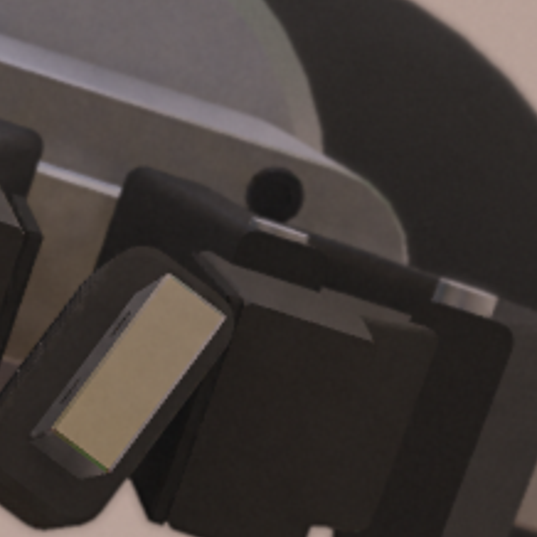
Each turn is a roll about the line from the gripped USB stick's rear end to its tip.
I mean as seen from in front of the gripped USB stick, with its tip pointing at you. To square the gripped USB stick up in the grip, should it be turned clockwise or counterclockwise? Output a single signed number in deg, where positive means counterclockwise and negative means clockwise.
19.2
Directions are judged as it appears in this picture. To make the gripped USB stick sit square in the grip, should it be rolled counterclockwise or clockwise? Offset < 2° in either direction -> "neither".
Counterclockwise
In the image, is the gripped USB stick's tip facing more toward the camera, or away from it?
Toward
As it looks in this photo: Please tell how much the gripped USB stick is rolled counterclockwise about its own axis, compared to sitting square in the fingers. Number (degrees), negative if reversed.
-19.2
